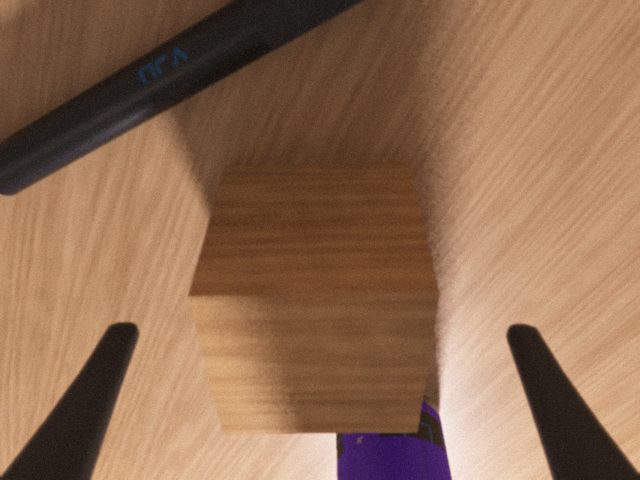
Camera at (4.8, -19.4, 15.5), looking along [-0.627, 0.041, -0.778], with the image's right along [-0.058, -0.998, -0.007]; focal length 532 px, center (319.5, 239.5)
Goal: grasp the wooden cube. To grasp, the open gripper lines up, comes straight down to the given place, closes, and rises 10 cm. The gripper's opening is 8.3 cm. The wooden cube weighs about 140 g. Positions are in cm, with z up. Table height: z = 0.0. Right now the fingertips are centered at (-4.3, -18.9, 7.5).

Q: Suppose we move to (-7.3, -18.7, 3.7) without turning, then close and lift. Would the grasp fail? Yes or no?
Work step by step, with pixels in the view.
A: Open fingertips: (189, 301) and (452, 302)
Their height above the table: 3.7 cm
Way in: clear.
The fingers overlap it by 2.5 cm from their tips.
Width at the pads: 6.1 cm
Once gripped, the pads press on it head-on.
Weight: about 140 g
Center of mass: (317, 295), 0.3 cm horizontally from the middle of where it's gripped
The pads can hold that.
Answer: No

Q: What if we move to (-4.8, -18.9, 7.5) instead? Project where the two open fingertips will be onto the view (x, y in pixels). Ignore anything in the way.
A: (144, 343) and (503, 345)

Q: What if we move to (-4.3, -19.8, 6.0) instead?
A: (190, 281) and (526, 282)

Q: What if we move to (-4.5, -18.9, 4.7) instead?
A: (169, 255) and (477, 257)
